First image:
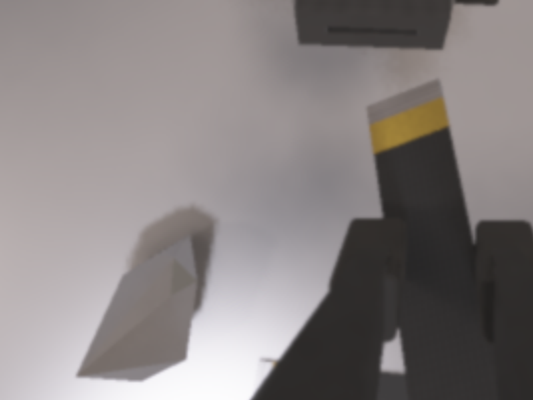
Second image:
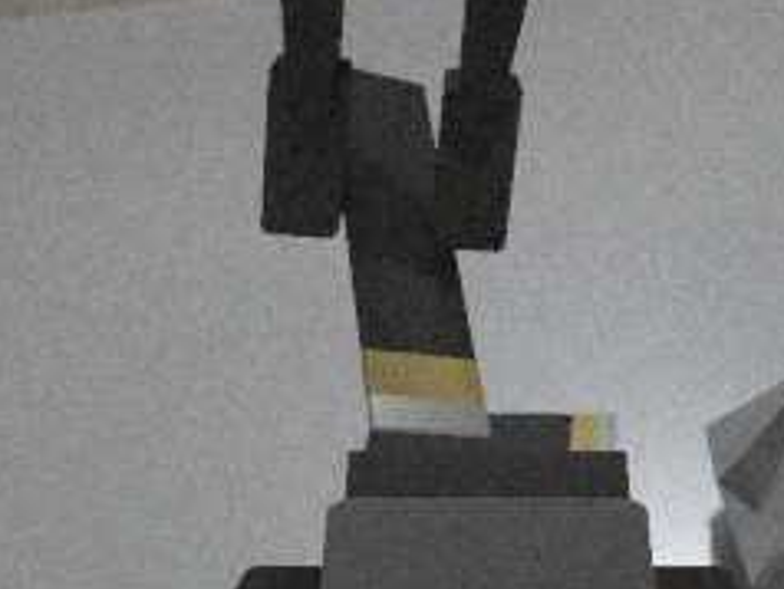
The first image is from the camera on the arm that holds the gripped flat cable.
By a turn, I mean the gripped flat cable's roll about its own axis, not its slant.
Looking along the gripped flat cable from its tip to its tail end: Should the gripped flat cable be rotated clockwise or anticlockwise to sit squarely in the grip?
Anticlockwise
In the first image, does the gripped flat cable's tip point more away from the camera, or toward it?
Away
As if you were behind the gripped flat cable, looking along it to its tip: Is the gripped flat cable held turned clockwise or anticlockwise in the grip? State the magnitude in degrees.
Anticlockwise, 26 degrees
